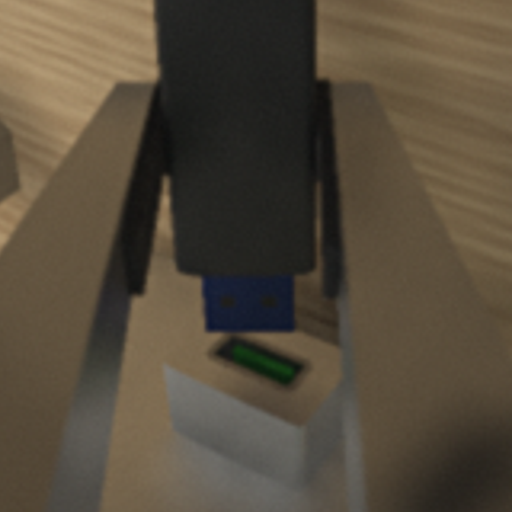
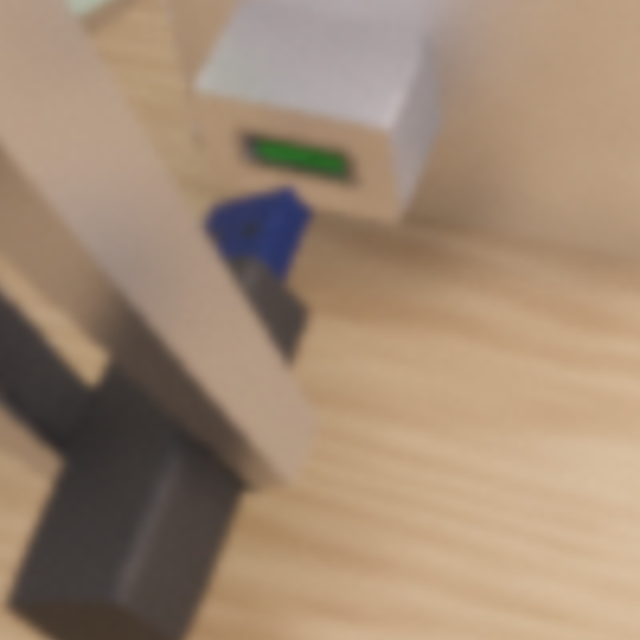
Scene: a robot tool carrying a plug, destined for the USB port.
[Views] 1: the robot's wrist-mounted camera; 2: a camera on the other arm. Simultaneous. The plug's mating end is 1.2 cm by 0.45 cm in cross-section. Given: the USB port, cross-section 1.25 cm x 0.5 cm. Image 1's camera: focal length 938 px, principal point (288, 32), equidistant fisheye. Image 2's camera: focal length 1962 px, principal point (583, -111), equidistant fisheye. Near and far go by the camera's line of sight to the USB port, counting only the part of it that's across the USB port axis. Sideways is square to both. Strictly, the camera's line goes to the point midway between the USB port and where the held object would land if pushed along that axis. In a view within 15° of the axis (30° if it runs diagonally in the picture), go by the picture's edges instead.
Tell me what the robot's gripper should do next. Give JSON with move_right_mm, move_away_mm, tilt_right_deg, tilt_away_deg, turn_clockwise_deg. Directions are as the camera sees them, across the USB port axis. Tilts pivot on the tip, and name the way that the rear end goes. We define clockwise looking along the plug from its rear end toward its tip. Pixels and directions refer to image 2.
{"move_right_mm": 1.0, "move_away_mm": 1.8, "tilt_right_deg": -3, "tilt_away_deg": -1, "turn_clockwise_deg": 31}

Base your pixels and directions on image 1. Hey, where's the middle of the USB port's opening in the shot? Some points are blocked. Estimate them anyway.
(259, 360)

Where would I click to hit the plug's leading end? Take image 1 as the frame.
(250, 323)

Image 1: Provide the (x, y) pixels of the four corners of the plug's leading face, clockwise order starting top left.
(207, 312), (295, 312), (295, 333), (205, 334)

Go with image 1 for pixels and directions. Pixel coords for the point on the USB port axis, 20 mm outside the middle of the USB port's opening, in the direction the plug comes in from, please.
(255, 254)

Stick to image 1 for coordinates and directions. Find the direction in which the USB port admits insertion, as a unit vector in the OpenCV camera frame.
[0.01, 0.90, 0.44]

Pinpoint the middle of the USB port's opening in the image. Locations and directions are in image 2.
(296, 157)

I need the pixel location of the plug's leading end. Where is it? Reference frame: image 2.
(262, 205)

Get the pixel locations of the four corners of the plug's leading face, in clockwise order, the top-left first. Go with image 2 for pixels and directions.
(210, 202), (290, 182), (316, 208), (235, 228)

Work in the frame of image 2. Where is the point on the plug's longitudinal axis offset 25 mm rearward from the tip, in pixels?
(184, 395)

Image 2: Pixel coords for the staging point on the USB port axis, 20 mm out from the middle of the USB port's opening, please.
(230, 293)

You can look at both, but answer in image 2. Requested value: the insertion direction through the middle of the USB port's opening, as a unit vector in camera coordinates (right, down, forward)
[0.25, -0.63, 0.74]

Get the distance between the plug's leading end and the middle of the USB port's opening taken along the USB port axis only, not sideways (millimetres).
9

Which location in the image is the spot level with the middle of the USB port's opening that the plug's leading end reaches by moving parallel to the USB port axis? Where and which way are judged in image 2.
(292, 144)

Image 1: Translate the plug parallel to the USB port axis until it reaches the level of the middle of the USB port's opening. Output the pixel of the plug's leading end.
(252, 369)

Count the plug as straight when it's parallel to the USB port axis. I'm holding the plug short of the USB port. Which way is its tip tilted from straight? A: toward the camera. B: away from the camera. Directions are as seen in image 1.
A

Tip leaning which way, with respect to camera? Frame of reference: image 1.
Toward the camera.
